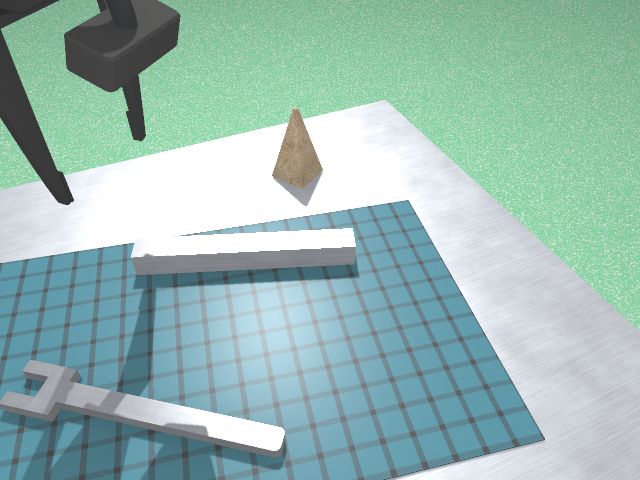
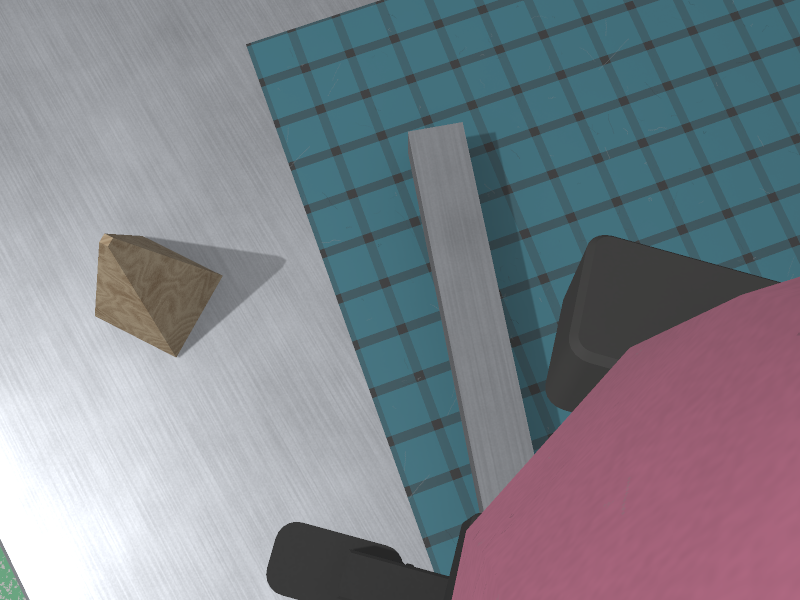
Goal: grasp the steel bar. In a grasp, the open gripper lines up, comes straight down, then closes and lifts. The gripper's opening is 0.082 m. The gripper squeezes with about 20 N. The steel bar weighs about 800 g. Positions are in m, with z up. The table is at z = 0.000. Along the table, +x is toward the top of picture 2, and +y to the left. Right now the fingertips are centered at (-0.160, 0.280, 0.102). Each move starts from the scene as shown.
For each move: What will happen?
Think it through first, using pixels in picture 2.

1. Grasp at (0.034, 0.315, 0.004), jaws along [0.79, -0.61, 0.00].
Open fingertips: (364, 212) and (476, 75)
Their height above the table: 0.004 m
Way in: clear.
The fingers overlap it by 0.018 m from their tips.
They meet a corner or a slope.
That's too steep for friction to hold.
Answer: It slips out as the fingers close.

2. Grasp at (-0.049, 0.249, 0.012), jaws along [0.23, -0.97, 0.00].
Open fingertips: (485, 345) and (676, 300)
Their height above the table: 0.012 m
Way in: a finger hits the steel bar at (485, 350).
Answer: A finger hits the steel bar on the way in.

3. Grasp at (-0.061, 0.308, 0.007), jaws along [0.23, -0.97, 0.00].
Open fingertips: (342, 375) and (534, 329)
Their height above the table: 0.007 m
Way in: clear.
The fingers overlap it by 0.015 m from their tips.
Width at the pads: 0.023 m
Once gripped, the pads press on it head-on.
Weight: about 800 g
Center of mass: (478, 351), 0.004 m horizontally from the middle of where it's gripped
The pads can hold that.
Answer: It's held firmly, and lifts cleanly.

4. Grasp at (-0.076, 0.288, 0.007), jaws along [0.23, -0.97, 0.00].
Open fingertips: (390, 411) and (583, 366)
Their height above the table: 0.007 m
Way in: clear.
The fingers overlap it by 0.016 m from their tips.
Width at the pads: 0.023 m
Once gripped, the pads press on it head-on.
Weight: about 800 g
Center of mass: (478, 351), 0.015 m horizontally from the middle of where it's gripped
The pads can hold that.
Answer: It's held firmly, and lifts cleanly.

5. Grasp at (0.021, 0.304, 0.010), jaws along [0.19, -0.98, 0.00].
Open fingertips: (352, 182) and (537, 148)
Their height above the table: 0.010 m
Way in: clear.
The fingers overlap it by 0.012 m from their tips.
Width at the pads: 0.023 m
Once gripped, the pads press on it head-on.
Weight: about 800 g
Center of mass: (478, 351), 0.083 m horizontally from the middle of where it's gripped
That's more twist than the pads can resist.
Answer: It swings in the fingers, since they grip too far from its center of mass.

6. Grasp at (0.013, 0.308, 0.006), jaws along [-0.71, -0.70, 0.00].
Open fingertips: (371, 124) and (504, 249)
Their height above the table: 0.006 m
Way in: clear.
The fingers overlap it by 0.016 m from their tips.
Width at the pads: 0.049 m
Once gripped, the pads press on it about 25° from head-on.
Weight: about 800 g
Center of mass: (478, 351), 0.072 m horizontally from the middle of where it's gripped
That's more twist than the pads can resist.
Answer: It swings in the fingers, since they grip too far from its center of mass.

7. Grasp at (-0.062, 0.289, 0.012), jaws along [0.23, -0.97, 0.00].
Open fingertips: (388, 376) and (581, 330)
Their height above the table: 0.012 m
Way in: clear.
The fingers overlap it by 0.010 m from their tips.
Width at the pads: 0.023 m
Once gripped, the pads press on it head-on.
Weight: about 800 g
Center of mass: (478, 351), 0.002 m horizontally from the middle of where it's gripped
The pads can hold that.
Answer: It's held firmly, and lifts cleanly.

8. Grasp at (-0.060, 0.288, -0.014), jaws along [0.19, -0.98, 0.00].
Open fingertips: (390, 377) and (574, 341)
Their height above the table: -0.014 m
Way in: a finger hits the table at (578, 326).
Answer: A finger hits the table on the way in.
